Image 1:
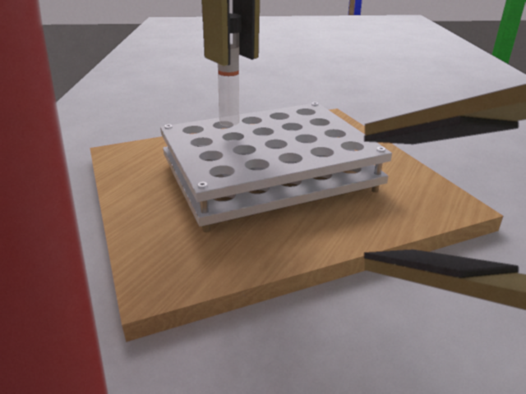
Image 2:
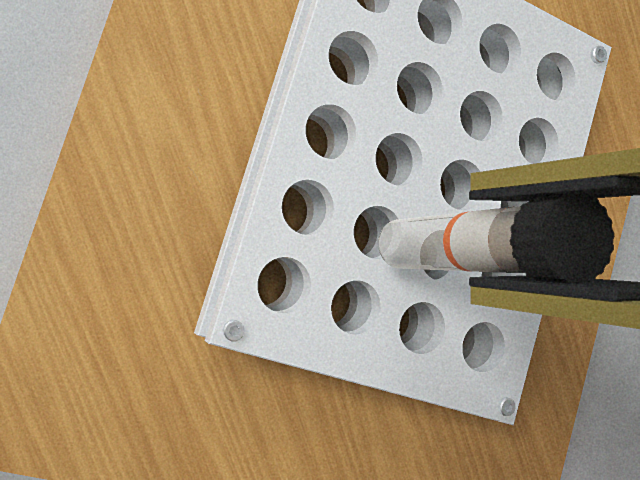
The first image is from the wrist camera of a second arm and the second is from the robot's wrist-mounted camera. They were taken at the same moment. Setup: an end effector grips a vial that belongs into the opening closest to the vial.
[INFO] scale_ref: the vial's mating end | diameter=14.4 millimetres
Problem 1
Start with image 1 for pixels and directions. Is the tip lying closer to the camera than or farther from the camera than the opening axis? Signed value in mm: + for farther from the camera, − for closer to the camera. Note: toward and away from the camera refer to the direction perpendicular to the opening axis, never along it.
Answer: -3

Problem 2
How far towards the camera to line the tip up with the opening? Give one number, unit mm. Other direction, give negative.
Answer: -3

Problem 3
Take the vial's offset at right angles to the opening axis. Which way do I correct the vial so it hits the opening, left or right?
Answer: right

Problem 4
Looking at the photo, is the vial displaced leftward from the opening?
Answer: Yes

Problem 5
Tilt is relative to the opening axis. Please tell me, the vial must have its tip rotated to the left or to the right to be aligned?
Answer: To the right.
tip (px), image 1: x=229, y=122
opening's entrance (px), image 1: x=233, y=136
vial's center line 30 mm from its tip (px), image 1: x=228, y=81
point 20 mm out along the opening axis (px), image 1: x=232, y=111
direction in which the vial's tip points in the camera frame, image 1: [-0.02, 0.85, 0.52]
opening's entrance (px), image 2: x=377, y=232
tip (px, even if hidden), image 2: x=398, y=244
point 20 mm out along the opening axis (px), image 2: x=408, y=231
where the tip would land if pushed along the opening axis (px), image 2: x=380, y=243
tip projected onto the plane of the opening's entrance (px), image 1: x=230, y=138

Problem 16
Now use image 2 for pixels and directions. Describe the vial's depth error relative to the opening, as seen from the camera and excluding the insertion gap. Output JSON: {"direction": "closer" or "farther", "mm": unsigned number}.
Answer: {"direction": "farther", "mm": 1}

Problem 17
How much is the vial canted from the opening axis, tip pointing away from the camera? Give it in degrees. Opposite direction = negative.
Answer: -1
